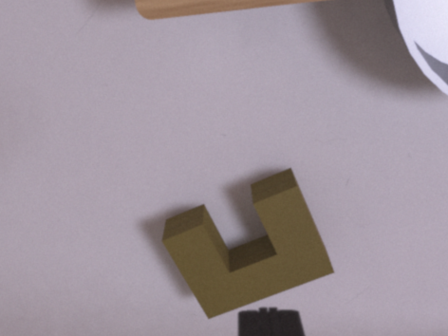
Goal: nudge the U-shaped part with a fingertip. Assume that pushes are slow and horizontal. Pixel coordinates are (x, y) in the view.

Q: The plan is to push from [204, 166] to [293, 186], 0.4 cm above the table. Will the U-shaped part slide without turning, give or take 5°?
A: No
